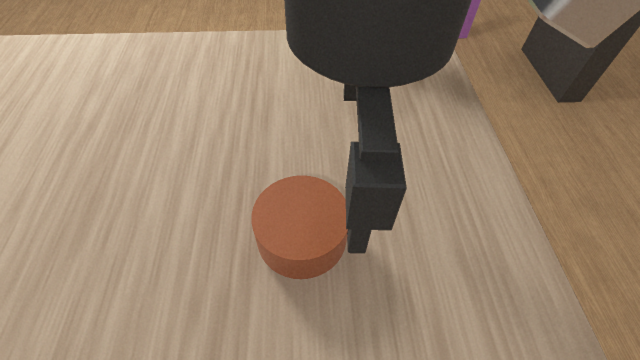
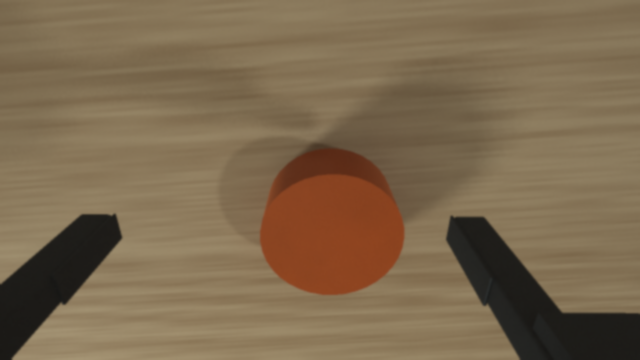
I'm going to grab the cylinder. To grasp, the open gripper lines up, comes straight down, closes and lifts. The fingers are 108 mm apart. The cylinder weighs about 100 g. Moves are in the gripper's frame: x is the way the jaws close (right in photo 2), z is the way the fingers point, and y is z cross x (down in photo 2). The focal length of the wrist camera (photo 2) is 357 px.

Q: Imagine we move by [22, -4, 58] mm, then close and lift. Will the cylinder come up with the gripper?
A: No
